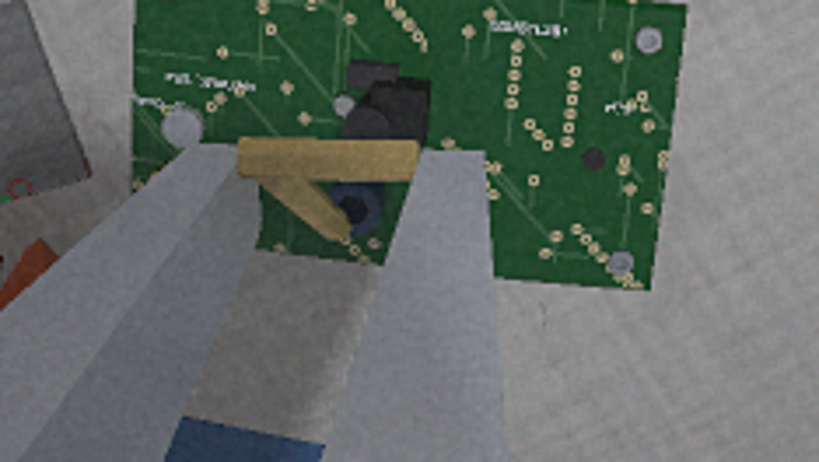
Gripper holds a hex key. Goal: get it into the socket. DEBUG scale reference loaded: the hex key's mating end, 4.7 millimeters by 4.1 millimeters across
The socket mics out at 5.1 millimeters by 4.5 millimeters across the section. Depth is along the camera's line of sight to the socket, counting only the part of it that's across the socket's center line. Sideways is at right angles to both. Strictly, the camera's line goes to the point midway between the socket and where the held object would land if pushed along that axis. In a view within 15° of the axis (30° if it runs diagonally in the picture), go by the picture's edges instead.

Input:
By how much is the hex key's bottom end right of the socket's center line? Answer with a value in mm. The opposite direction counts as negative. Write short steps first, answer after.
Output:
Leading end at (337, 227), socket at (352, 210)
Gap along the axis ≈ 7.1 mm
Pushed straight in, it lands at (344, 209)
Its miss has a component of 7.3 px left
Scale that way ≈ 6.57 px/mm
Offset = 7.3 / 6.57 = 1.1 mm
So: -1.1
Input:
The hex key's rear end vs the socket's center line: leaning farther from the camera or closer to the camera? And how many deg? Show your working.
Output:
Leading end at (337, 227)
50 mm back along its center line: (259, 156)
If it were straight, that would be at (262, 395)
The difference has a component of 187.0 px closer to the camera
At about 8.0 px/mm, that's 187.0 / 8.0 = 23.4 mm
Its rear end leans asin(23.4 / 50) = 28° that way, so its leading end points farther from the camera
So: Closer, 28°
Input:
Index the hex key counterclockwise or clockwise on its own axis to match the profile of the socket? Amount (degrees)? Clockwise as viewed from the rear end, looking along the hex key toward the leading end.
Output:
Hard to tell from this view: somewhere between 10° clockwise and 19° counterclockwise. A closer look or another angle would help.
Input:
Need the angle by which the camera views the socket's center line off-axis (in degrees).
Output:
23°
